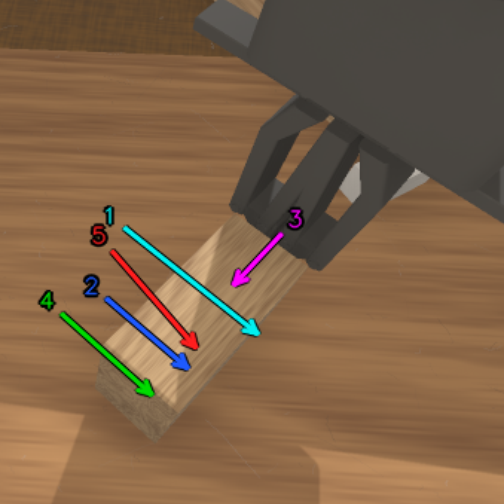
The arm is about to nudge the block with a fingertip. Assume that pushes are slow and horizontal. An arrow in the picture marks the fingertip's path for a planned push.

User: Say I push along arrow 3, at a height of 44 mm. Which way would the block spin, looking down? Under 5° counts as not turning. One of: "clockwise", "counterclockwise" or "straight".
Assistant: straight
